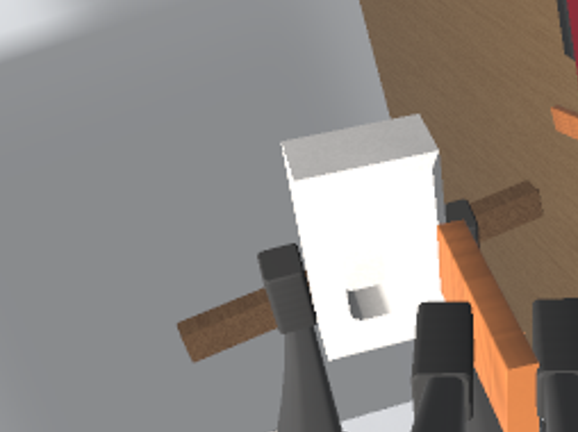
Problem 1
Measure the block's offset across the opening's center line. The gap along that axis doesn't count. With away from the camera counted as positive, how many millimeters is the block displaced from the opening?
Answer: -16.5 mm

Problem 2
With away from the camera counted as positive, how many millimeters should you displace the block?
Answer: 16.5 mm

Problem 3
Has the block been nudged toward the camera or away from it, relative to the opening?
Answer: Toward it

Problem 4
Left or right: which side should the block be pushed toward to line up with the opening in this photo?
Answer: left

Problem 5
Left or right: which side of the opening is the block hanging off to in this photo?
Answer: right
